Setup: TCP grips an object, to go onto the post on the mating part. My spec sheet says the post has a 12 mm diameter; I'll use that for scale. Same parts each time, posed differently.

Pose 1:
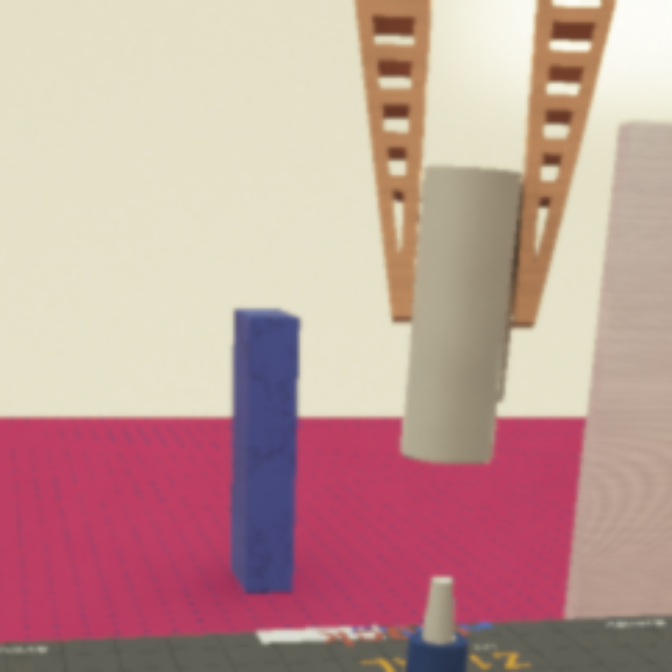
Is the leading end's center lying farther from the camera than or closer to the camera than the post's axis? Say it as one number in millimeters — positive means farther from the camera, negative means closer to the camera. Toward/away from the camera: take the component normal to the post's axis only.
-7.8
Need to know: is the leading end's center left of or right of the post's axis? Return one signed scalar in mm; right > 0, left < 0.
-0.9
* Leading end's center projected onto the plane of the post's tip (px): (436, 591)

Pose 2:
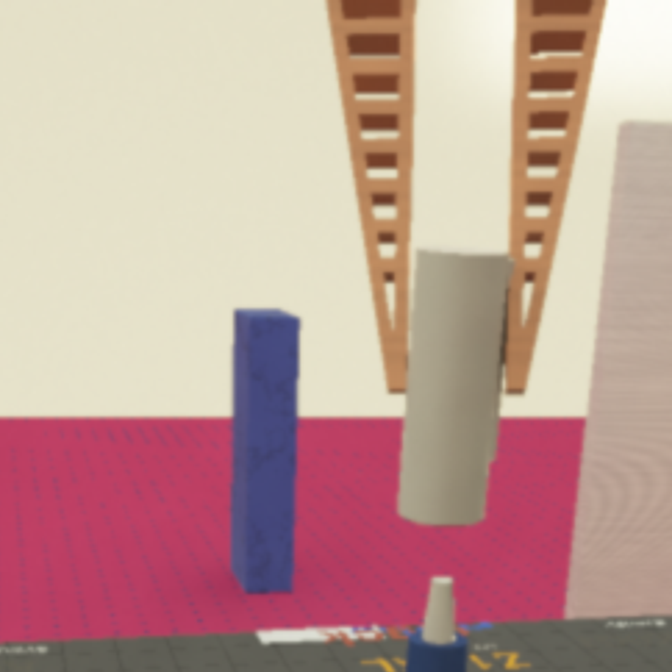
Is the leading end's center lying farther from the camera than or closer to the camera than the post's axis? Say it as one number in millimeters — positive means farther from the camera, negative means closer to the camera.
1.0
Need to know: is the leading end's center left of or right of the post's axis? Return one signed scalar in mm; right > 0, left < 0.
-1.1
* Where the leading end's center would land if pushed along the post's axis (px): (436, 577)

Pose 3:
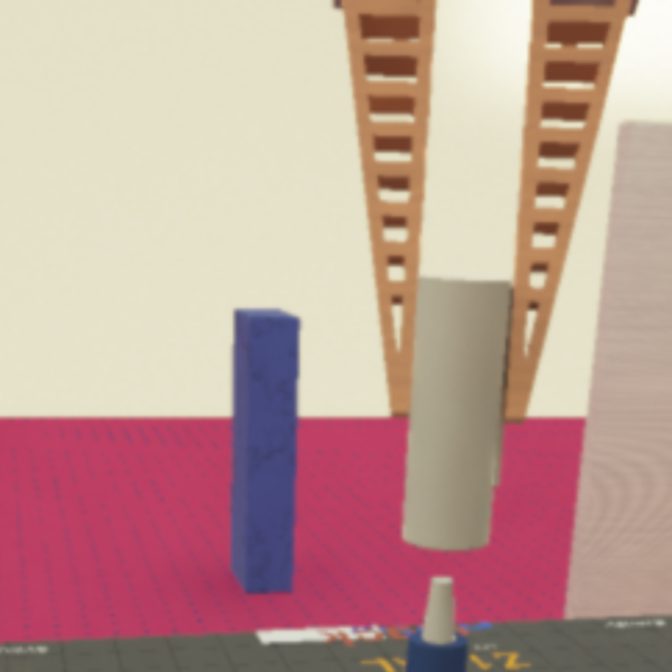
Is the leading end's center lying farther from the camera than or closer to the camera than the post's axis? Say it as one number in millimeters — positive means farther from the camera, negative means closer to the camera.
0.0
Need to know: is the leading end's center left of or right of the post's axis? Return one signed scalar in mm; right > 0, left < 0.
0.0
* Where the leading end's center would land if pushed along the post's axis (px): (442, 579)

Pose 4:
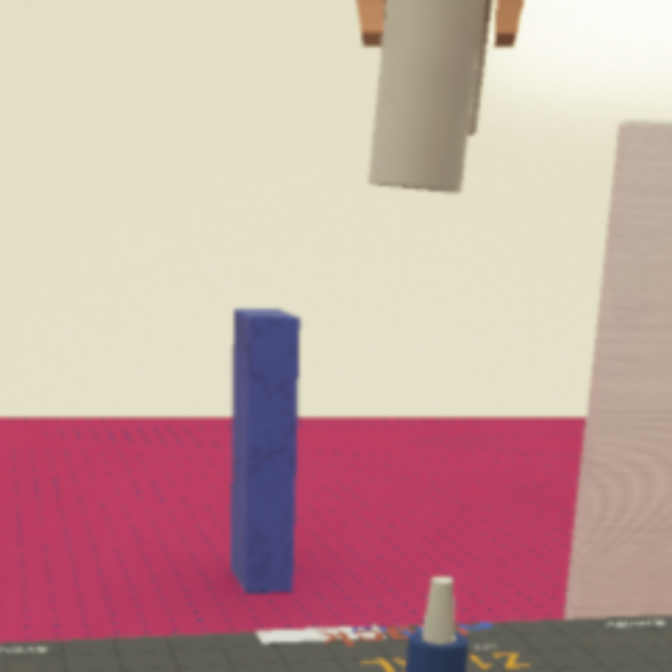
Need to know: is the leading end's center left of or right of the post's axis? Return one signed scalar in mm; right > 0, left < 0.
-9.0
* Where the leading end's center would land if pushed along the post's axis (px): (392, 577)
